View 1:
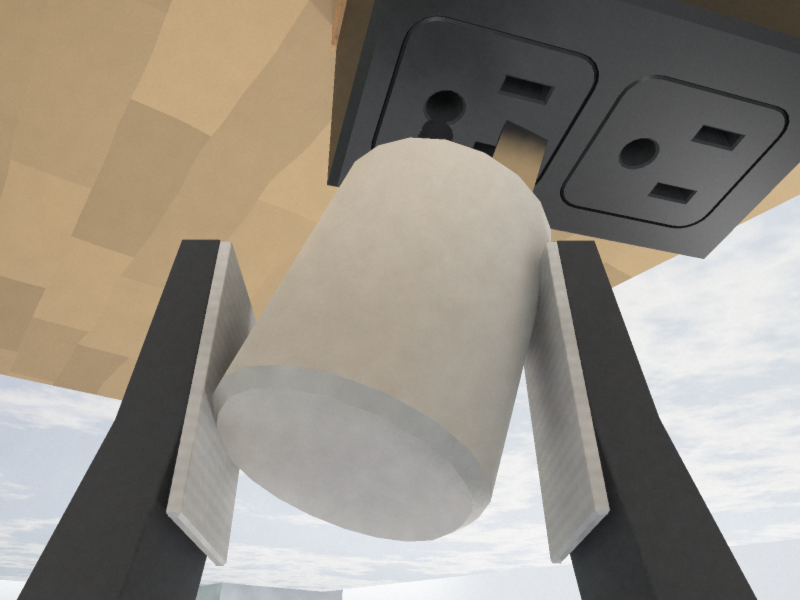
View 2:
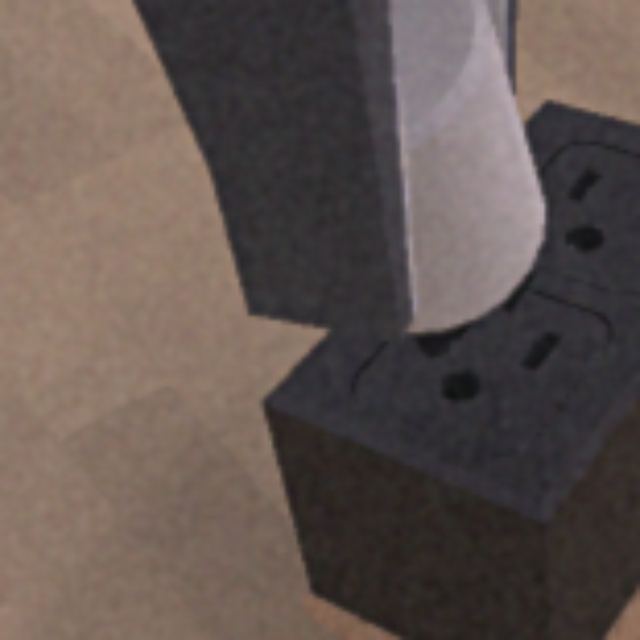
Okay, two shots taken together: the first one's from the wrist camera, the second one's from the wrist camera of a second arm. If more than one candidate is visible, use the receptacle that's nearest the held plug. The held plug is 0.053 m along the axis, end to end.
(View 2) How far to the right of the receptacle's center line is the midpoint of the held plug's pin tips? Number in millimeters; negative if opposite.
-2.5
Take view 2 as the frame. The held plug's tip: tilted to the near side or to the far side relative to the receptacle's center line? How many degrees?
18° to the far side
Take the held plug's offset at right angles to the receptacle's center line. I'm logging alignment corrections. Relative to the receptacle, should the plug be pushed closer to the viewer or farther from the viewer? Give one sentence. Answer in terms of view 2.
It should be pushed farther from the viewer.
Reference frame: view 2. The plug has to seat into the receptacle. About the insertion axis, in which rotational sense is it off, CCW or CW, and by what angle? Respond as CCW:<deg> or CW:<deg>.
CW:2
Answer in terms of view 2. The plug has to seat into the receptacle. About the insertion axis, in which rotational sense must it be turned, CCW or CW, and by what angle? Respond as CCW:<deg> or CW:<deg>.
CCW:2
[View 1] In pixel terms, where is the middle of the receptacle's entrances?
[479, 116]
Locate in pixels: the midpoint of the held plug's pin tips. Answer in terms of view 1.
[474, 149]
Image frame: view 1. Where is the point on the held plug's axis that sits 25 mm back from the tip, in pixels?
[425, 266]
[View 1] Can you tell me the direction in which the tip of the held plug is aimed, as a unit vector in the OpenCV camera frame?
[0.31, -0.72, 0.63]
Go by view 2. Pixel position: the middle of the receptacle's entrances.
[482, 357]
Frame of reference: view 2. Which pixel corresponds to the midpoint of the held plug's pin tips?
[459, 307]
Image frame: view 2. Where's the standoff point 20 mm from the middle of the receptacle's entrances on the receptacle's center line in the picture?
[472, 244]
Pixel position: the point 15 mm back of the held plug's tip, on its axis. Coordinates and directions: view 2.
[433, 248]
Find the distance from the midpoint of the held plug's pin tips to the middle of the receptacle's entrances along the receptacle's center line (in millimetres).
10.6
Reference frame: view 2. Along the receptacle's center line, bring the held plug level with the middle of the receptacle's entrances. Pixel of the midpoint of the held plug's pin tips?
[465, 365]
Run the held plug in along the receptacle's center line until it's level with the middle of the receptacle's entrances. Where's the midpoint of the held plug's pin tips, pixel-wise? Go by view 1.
[467, 106]
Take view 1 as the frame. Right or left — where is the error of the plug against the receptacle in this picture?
Left
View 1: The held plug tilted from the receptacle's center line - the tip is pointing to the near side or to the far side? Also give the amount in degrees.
8° to the far side
